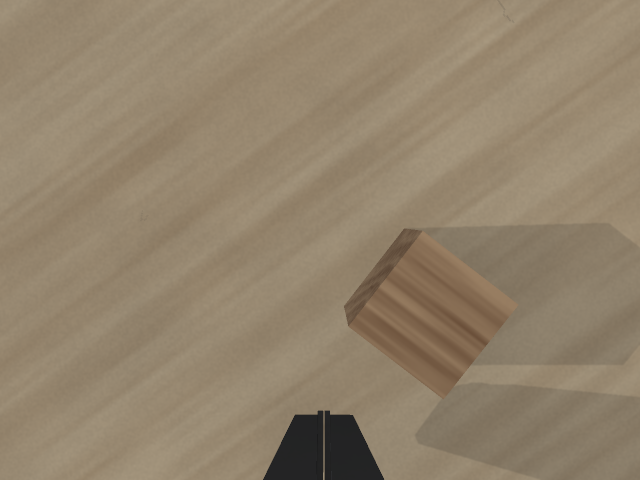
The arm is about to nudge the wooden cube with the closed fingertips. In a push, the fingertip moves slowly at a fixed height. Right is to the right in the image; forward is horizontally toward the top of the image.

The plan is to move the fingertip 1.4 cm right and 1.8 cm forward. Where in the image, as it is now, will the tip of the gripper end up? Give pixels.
[400, 339]

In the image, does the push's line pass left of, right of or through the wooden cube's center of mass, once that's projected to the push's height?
Through it

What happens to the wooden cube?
It slides along with almost no turn.
